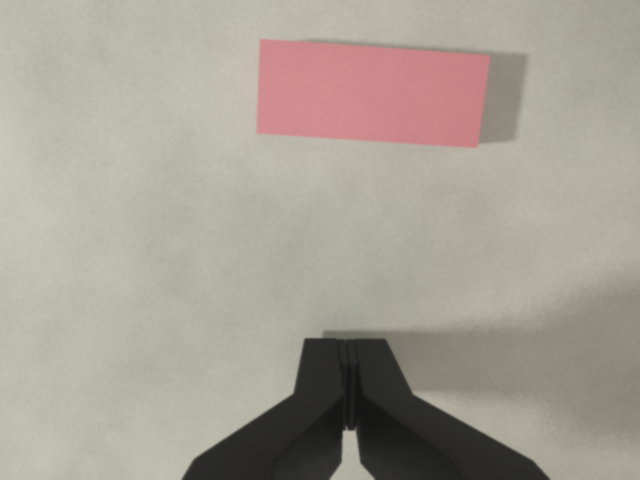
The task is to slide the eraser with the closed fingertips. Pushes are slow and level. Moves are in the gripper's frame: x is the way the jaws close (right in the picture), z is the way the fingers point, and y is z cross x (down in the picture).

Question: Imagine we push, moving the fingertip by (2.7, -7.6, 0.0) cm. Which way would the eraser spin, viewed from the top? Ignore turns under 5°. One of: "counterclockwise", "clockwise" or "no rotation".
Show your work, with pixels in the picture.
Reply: The push goes from (344, 369) to (469, 78).
In the picture, it goes mostly up.
The center of mass is at (368, 95).
The push's line passes right of the center of mass.
Pushing up, right of the center of mass, turns it counterclockwise.
Answer: counterclockwise
